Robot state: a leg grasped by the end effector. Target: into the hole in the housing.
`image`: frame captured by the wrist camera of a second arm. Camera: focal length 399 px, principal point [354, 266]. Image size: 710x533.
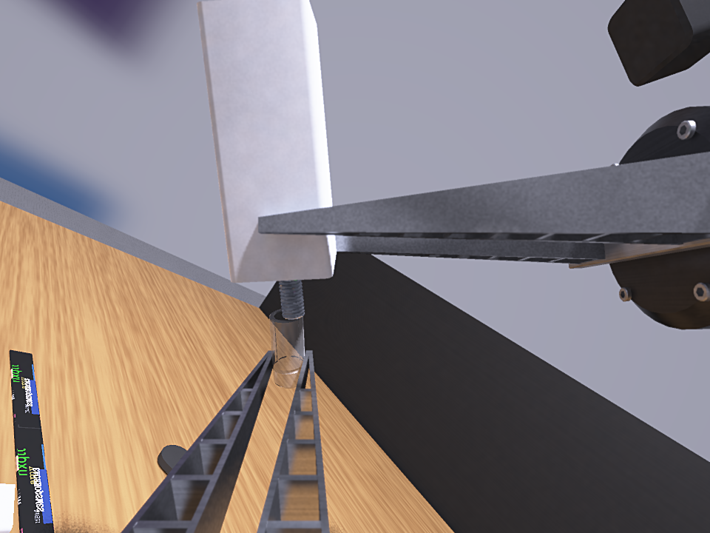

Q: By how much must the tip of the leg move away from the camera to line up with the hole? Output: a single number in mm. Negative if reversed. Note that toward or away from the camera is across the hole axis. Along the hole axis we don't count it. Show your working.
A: Leading end at [293, 315], hole at [286, 314]
Gap along the axis ≈ 1.3 mm
Pushed straight in, it lands at [293, 318]
Its miss has a component of 4.3 px towards the camera
Scale that way ≈ 1.18 px/mm
Offset = 4.3 / 1.18 = 3.6 mm
=> 3.6

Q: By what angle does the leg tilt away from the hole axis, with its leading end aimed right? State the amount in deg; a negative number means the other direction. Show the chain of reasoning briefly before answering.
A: Leading end at [293, 315]
50 mm back along its center line: [278, 168]
If it were straight, that would be at [286, 168]
The difference has a component of 7.6 px left
At about 3.25 px/mm, that's 7.6 / 3.25 = 2.3 mm
Its tail end leans asin(2.3 / 50) = 3° that way, so its leading end points right
=> 3

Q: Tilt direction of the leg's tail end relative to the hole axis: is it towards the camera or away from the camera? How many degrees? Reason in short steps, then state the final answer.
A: If it were straight, the leg would be seen about 66° from end-on
It's seen about 67° from end-on
Its tail end leans 67 - 66 = 1° away from the camera, so its leading end points towards the camera
=> 1° away
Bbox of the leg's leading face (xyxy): [282, 310, 304, 319]
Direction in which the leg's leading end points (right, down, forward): [0.05, 0.95, 0.30]
